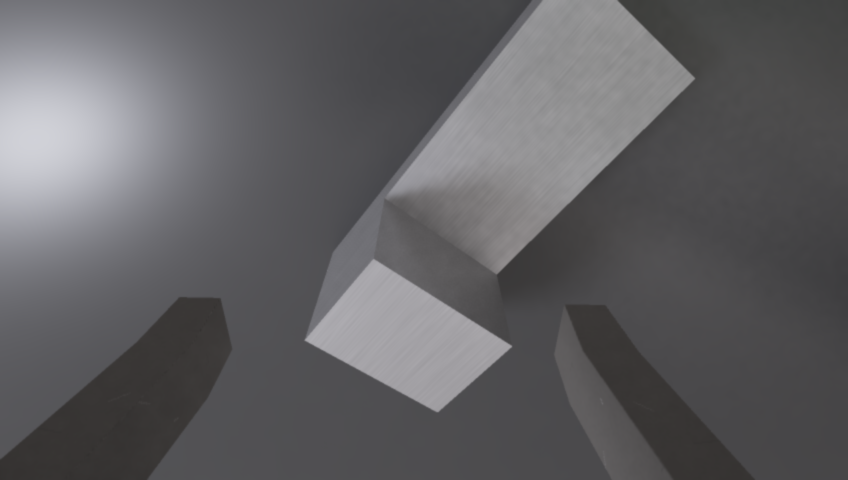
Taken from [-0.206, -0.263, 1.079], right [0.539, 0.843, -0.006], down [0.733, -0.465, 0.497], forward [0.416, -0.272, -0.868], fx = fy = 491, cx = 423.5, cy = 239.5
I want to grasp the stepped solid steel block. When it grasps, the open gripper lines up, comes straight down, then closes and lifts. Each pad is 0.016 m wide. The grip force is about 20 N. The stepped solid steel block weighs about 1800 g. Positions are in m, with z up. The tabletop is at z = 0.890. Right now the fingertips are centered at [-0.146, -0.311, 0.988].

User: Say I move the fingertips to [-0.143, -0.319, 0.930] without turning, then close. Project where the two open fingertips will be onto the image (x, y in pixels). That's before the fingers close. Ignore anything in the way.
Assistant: [274, 232] and [501, 237]

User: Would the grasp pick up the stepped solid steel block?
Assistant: No

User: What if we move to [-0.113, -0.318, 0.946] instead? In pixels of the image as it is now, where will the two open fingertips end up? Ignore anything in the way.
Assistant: [322, 317] and [552, 322]

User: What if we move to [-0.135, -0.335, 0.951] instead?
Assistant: [236, 304] and [478, 308]

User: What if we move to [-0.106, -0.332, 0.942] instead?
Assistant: [306, 340] and [523, 344]

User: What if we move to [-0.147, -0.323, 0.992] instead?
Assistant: [177, 354] and [513, 360]
